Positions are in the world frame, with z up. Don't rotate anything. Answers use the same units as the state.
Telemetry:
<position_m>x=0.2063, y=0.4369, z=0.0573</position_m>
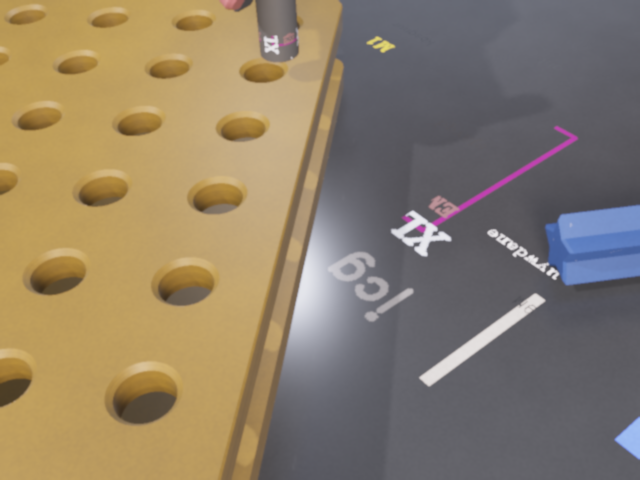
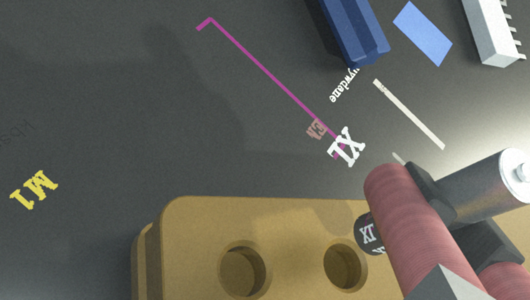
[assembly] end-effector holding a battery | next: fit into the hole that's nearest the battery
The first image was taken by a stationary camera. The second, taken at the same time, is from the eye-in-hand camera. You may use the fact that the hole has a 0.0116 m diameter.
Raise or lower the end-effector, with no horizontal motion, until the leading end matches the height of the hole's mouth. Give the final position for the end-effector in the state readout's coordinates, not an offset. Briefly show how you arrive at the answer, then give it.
Now at x=0.2063, y=0.4369, z=0.0573
Move by x=0.0000, y=0.0000, z=-0.0074
x: 0.2063 + 0.0000 = 0.2063
y: 0.4369 + 0.0000 = 0.4369
z: 0.0573 - 0.0074 = 0.0499
Answer: x=0.2063, y=0.4369, z=0.0499
